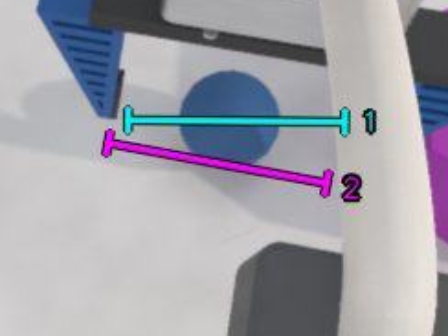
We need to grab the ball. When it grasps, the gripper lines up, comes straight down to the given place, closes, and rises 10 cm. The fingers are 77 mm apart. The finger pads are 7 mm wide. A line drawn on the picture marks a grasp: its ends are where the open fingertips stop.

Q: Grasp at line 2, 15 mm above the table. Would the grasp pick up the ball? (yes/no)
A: no
